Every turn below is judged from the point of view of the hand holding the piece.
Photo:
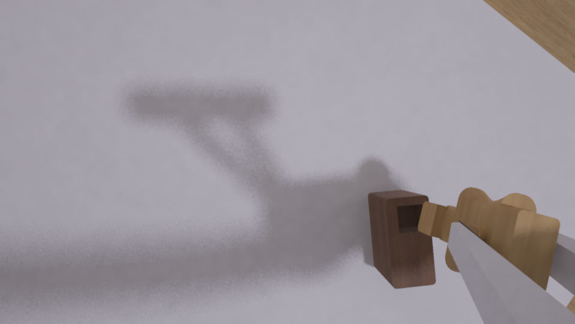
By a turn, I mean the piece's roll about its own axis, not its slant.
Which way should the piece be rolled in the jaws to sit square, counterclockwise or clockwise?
Counterclockwise

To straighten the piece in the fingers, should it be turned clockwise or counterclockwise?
Counterclockwise
